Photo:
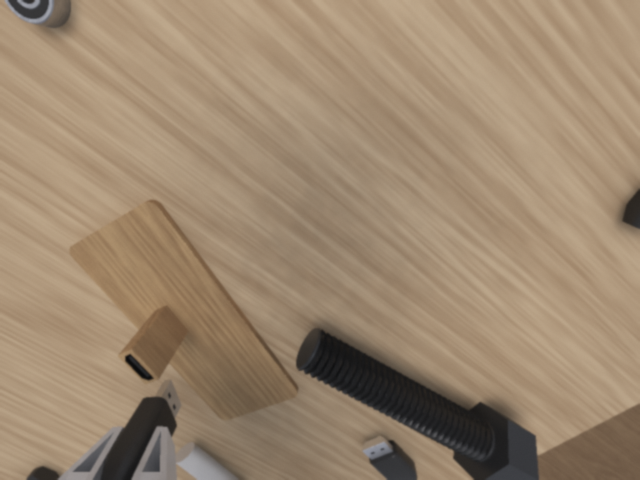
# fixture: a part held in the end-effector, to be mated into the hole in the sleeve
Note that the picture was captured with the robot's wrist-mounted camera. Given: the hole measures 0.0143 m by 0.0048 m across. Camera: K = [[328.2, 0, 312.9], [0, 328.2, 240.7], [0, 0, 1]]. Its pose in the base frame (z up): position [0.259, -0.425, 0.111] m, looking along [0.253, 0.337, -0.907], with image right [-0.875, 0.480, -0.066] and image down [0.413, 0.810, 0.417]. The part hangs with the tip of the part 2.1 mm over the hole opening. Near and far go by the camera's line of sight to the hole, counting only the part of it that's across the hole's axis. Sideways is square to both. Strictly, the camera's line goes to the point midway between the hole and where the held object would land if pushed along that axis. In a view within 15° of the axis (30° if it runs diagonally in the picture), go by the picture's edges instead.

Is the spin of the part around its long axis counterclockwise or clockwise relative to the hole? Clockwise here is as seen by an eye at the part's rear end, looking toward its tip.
Clockwise
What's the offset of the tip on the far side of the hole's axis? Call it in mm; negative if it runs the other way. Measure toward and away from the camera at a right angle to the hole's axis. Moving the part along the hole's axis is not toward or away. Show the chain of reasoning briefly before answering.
Tip at (171, 392), hole at (138, 368)
Gap along the axis ≈ 2.1 mm
Pushed straight in, it lands at (173, 387)
Its miss has a component of 2.0 px farther from the camera
Scale that way ≈ 1.73 px/mm
Offset = 2.0 / 1.73 = 1.2 mm
So: +1.2
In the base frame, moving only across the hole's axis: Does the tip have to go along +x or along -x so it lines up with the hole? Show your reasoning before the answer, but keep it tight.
Move right ≈ -15.9 mm, along [-0.47, 0.88, 0.00]
Move farther from the camera ≈ -1.2 mm, along [0.88, 0.47, 0.00]
x: -15.9 × -0.47 + -1.2 × 0.88 = 6.4 mm
So: +x
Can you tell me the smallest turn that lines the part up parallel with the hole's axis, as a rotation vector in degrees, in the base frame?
[0, 0, 0]
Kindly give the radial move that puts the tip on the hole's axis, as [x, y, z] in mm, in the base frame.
[6.4, -14.6, 0.0]
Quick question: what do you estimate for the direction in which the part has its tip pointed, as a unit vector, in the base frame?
[0.00, 0.00, -1.00]
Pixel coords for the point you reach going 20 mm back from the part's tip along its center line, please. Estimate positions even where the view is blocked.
(144, 440)
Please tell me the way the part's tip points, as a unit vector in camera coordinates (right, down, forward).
[0.07, -0.42, 0.91]
